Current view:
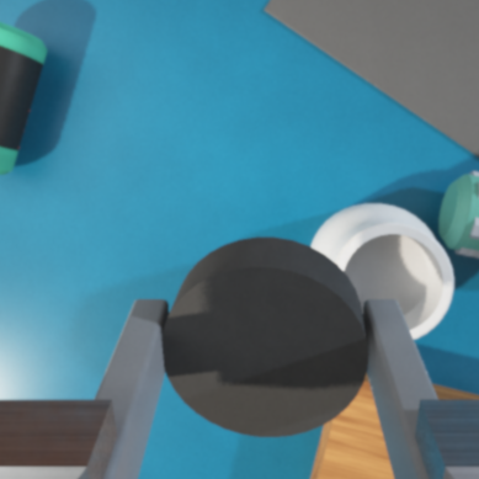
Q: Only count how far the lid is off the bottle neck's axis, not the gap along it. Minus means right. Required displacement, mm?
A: -28.9 mm
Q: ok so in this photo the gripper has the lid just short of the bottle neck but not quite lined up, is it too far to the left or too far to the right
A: too far to the left
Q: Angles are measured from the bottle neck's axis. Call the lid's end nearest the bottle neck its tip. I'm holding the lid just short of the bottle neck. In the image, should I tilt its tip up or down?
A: Down
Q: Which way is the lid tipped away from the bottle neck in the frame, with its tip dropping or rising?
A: rising
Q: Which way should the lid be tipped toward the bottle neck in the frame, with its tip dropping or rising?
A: dropping
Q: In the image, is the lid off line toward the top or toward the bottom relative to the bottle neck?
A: Toward the bottom
